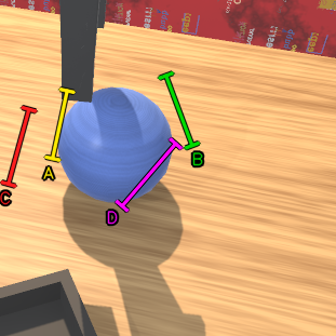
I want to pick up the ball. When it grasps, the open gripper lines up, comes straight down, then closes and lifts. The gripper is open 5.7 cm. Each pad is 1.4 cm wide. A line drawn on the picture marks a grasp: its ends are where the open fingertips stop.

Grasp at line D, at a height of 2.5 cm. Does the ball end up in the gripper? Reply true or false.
false
